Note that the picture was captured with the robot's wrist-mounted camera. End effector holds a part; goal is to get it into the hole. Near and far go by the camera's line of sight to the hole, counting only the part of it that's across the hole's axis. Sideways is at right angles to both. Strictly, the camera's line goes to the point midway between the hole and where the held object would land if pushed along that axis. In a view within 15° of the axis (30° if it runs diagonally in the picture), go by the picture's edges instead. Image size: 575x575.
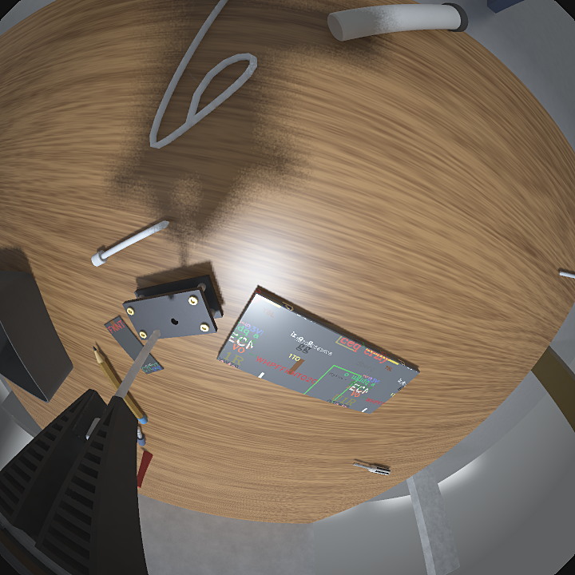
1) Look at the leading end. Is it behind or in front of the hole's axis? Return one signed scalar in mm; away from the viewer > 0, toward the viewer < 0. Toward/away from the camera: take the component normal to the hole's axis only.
-5.7
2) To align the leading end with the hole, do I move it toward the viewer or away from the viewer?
away
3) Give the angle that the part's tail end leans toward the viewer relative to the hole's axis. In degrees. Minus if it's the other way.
0
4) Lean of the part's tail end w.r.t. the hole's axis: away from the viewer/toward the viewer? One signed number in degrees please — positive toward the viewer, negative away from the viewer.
0
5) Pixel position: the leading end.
(159, 330)
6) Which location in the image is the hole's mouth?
(174, 321)
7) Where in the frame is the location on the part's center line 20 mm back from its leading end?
(143, 355)
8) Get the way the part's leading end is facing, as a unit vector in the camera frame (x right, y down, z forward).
[0.00, -0.47, 0.88]
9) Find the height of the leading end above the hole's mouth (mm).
18.9
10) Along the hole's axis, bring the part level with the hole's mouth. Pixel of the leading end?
(171, 311)
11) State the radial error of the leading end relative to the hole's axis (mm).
7.5
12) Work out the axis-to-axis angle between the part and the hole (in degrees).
0
